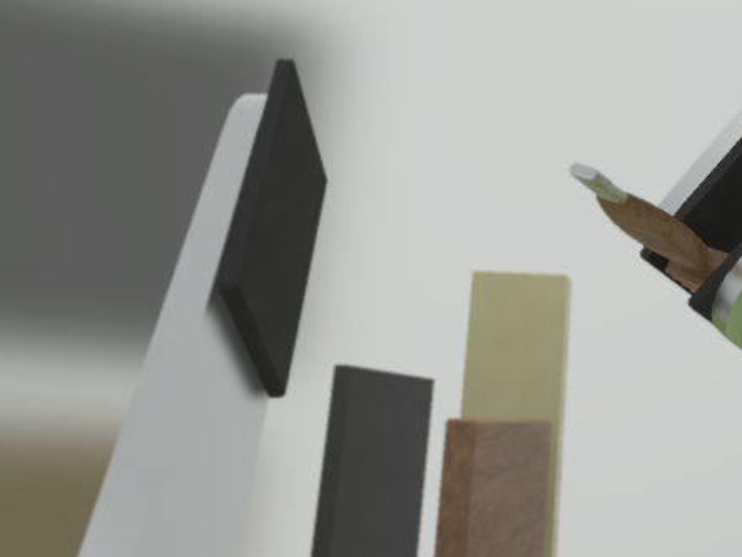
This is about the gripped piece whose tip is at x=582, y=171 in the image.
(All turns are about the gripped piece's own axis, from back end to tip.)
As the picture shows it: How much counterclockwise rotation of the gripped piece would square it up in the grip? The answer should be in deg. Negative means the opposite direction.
-22

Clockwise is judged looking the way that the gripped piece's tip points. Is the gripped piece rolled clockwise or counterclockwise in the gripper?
clockwise

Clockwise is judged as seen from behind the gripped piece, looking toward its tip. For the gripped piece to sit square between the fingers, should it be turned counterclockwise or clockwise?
counterclockwise

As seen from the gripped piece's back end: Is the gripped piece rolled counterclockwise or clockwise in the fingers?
clockwise
